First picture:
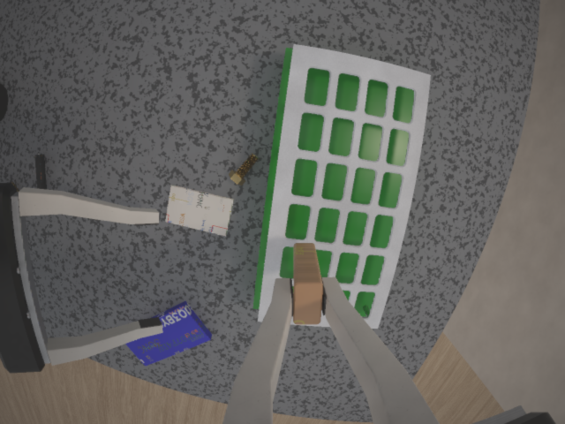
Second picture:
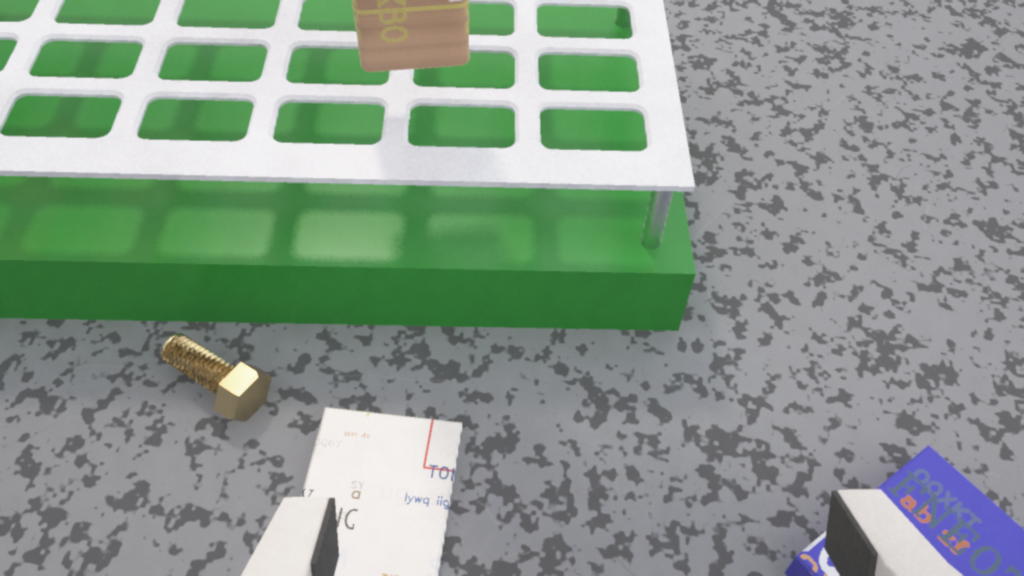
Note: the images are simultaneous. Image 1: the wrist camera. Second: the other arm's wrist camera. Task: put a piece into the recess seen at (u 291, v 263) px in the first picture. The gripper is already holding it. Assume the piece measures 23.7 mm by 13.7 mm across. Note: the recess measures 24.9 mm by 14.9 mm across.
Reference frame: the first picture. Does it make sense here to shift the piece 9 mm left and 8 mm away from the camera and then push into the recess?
No. Swing the piece's back end 4 degrees right, pivoting on its leading end. Twist it 8 degrees clockwise, as seen from its back end. Then make that move, and push it straight in.

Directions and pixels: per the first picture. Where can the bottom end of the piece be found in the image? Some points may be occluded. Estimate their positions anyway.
(304, 259)

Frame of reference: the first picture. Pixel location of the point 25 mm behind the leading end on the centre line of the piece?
(305, 275)

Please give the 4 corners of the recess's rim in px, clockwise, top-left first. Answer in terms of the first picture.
(283, 246), (304, 248), (299, 280), (278, 278)

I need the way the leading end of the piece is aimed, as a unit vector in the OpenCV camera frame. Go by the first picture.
[0.04, -0.22, 0.97]

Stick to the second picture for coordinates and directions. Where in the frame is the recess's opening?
(461, 122)

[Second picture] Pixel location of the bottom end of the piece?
(414, 50)

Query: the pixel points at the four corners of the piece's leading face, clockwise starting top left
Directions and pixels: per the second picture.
(362, 35), (460, 28), (466, 65), (365, 72)

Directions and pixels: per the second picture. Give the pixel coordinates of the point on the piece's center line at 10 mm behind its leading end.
(411, 14)

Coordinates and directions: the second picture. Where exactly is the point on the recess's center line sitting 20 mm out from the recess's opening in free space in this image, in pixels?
(461, 52)

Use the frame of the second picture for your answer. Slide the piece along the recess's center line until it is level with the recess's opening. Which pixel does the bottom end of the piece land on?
(417, 105)

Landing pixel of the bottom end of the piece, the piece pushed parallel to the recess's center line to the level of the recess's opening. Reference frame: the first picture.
(301, 250)

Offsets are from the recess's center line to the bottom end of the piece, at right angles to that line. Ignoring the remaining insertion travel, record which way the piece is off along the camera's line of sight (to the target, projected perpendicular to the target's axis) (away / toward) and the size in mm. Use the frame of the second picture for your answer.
Away, 6 mm

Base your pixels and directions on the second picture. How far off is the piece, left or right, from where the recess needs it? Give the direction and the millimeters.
10 mm left

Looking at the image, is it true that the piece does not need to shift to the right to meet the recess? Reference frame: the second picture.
No
